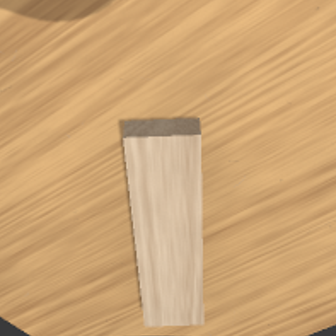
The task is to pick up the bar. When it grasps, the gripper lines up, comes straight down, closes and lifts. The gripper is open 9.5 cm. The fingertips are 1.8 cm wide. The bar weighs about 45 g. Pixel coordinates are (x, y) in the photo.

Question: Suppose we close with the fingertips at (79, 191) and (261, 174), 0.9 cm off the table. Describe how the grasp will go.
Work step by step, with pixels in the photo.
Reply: Way in: clear.
The fingers overlap it by 0.4 cm from their tips.
Width at the pads: 3.8 cm
Once gripped, the pads press on it about 5° from head-on.
Weight: about 45 g
Center of mass: (168, 235), 4.3 cm horizontally from the middle of where it's gripped
The pads can hold that.
Answer: It's held firmly, and lifts cleanly.
